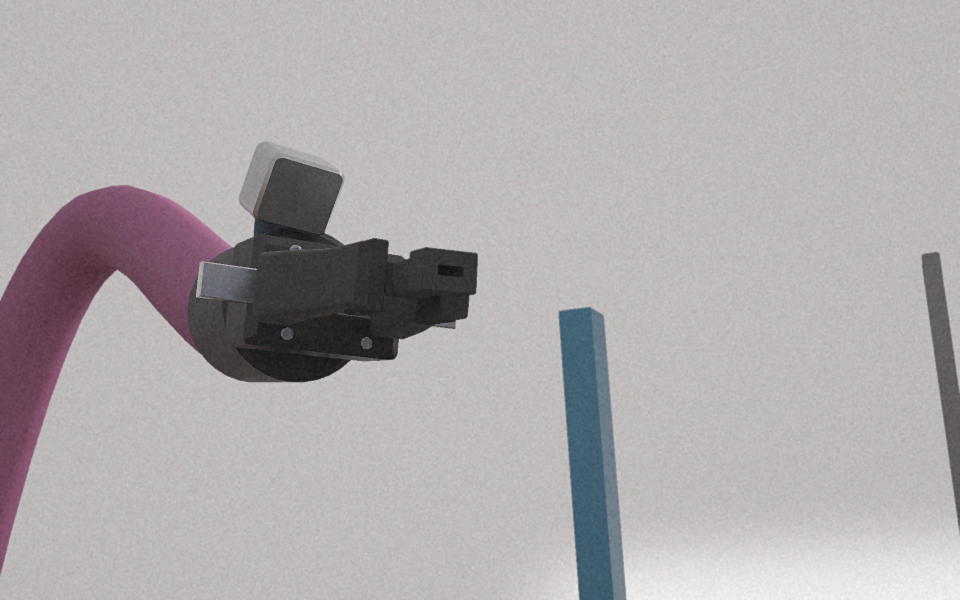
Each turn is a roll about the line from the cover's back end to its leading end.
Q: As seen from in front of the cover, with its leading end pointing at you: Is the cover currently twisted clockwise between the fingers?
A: no
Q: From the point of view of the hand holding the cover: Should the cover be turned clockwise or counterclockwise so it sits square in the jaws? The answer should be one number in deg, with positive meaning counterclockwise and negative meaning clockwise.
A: 2.3
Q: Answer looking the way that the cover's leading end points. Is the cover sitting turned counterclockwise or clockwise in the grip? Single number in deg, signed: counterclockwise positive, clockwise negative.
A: -2.3
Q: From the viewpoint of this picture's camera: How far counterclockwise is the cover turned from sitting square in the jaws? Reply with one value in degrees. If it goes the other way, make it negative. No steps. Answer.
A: 2.3
